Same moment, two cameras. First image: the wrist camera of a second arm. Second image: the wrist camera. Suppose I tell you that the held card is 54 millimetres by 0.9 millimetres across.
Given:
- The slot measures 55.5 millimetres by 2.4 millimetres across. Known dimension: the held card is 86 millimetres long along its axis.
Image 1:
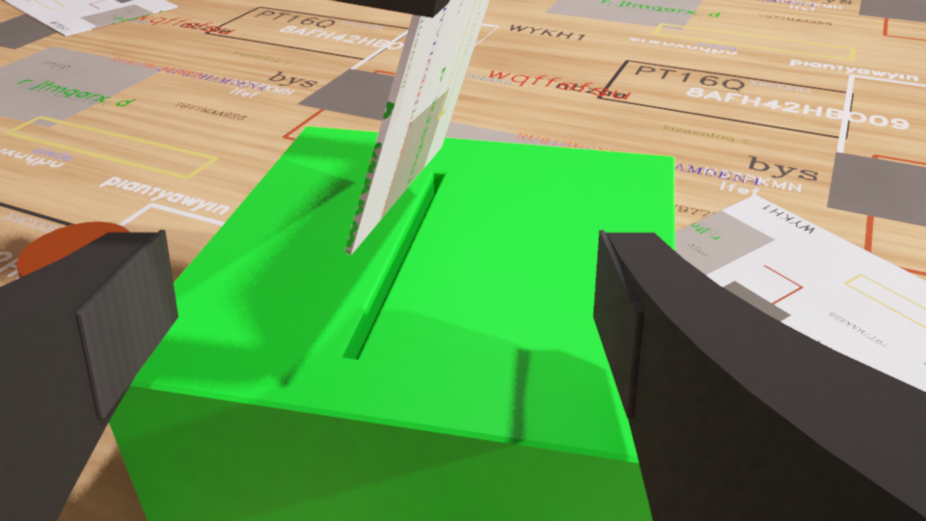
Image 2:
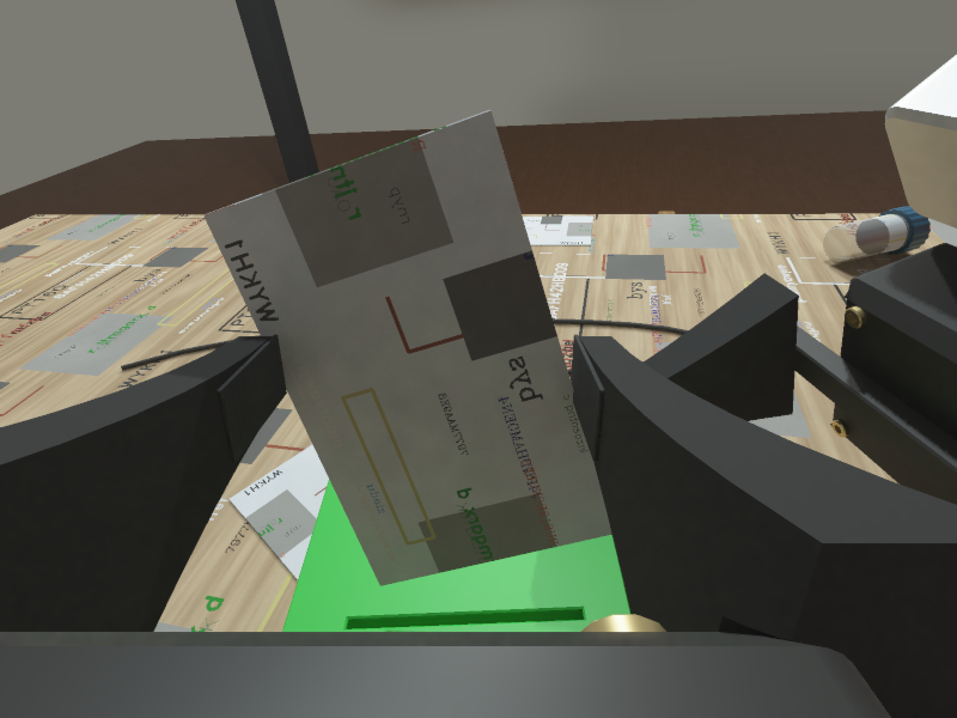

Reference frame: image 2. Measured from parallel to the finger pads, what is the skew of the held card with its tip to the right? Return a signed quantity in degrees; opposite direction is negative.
18

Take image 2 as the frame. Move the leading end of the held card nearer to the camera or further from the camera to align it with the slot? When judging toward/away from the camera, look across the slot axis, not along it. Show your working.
Image 2: tip at (493,560), slot at (463,618)
Image 1: tip at (402,189), slot at (401,248)
Let g be the gap along the axis, d the offset away from image 2's camera, and s the offset to the right in image 2
s ≈ 8.9 mm
In image 2 it looks 9.6 mm out along the axis: 0.48 g + 0.87 d - 0.06 s = 9.6
In image 1 it looks 8.8 mm out along the axis: 0.83 g - 0.09 d - 0.56 s = 8.8
Solving: g = 16.9 mm, d = 2.3 mm
Final answer: nearer

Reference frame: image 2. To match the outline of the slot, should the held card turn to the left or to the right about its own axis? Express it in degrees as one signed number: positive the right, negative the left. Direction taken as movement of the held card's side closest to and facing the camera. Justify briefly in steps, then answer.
Across its tip, its midline runs from (386,584) to (609,534)
Matched to the slot, that would run from (386,584) to (609,534)
So it's rolled about 0°
Final answer: 0

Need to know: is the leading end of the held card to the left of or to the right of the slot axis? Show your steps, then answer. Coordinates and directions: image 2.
Tip at (493,560), slot at (463,618)
Gap along the axis ≈ 17.0 mm
Pushed straight in, it lands at (499,601)
Its miss has a component of 37.9 px to the right
Scale that way ≈ 4.26 px/mm
Offset = 37.9 / 4.26 = 8.9 mm
Final answer: right

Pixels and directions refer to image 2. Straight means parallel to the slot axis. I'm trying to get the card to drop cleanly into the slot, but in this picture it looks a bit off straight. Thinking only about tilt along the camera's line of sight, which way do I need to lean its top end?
Toward the camera

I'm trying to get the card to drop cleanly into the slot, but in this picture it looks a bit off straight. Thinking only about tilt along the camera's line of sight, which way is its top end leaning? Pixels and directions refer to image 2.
Away from the camera

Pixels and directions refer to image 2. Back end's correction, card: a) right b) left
a

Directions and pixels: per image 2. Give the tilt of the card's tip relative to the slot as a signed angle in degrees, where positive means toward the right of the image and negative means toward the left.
+11°
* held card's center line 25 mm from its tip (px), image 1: (453,26)
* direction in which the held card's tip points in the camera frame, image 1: [-0.31, 0.86, 0.41]
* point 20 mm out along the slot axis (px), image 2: (453,568)
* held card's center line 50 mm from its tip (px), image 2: (414,354)
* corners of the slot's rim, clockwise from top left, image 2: (347,618), (582,608), (584,618), (345,628)
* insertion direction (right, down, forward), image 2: [0.09, 0.81, 0.58]
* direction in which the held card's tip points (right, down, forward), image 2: [0.31, 0.90, 0.30]
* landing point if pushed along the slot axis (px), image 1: (408,280)

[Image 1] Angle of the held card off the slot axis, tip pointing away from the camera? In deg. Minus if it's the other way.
-8

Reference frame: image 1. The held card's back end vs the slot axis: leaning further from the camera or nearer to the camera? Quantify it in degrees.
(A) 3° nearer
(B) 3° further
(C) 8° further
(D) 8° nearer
C
